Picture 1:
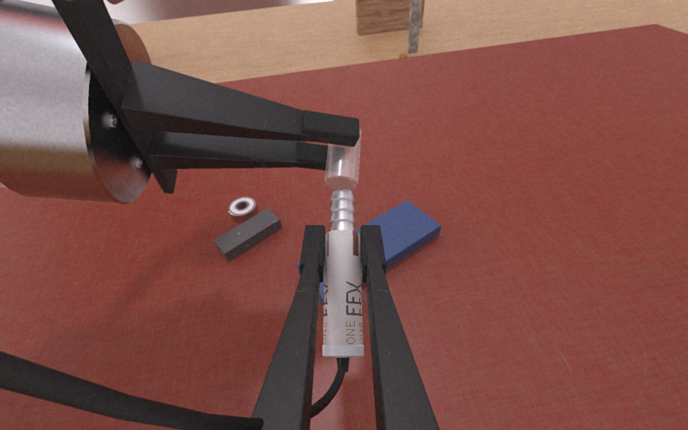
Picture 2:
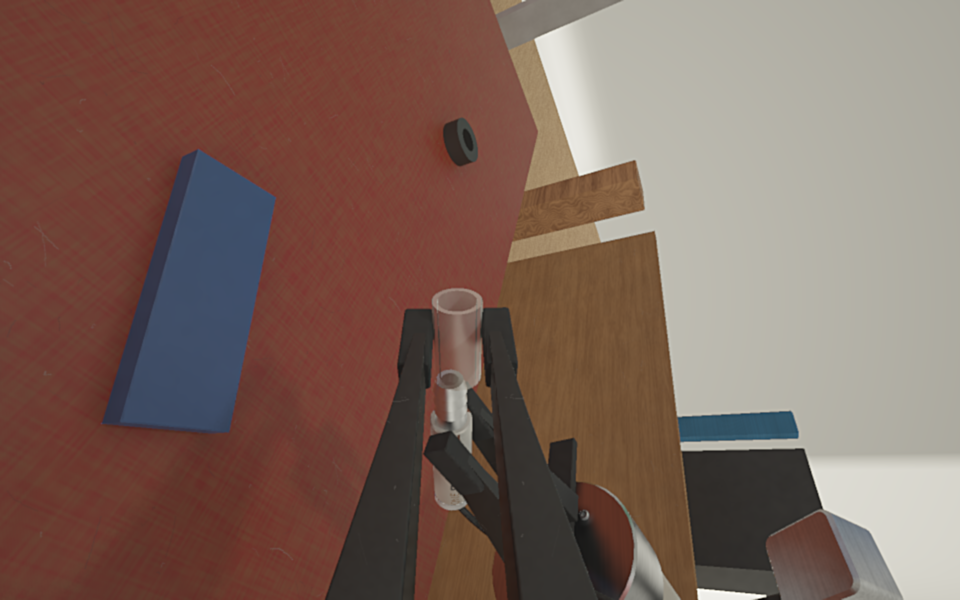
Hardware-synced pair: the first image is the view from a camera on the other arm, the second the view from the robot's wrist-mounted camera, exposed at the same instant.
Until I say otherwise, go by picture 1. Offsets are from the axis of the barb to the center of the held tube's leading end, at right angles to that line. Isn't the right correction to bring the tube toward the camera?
No

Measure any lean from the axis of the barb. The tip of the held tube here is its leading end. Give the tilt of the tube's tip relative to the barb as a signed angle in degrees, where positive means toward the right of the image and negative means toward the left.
-4°

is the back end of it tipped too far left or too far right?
right

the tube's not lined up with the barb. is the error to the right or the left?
to the left
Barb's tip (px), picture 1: [342, 193]
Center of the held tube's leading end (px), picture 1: [341, 184]
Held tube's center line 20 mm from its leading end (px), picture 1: [343, 152]
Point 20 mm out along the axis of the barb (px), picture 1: [342, 160]
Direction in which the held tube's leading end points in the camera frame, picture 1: [-0.07, 0.92, -0.38]
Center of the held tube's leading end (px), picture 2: [457, 375]
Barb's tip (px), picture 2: [449, 379]
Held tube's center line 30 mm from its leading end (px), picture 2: [457, 309]
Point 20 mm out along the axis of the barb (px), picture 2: [448, 340]
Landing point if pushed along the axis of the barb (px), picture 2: [458, 382]
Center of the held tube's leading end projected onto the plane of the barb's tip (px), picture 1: [341, 190]

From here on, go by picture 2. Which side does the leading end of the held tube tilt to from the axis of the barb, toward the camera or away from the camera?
Toward

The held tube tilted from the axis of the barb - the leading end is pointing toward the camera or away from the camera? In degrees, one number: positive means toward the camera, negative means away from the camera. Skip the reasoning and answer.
4
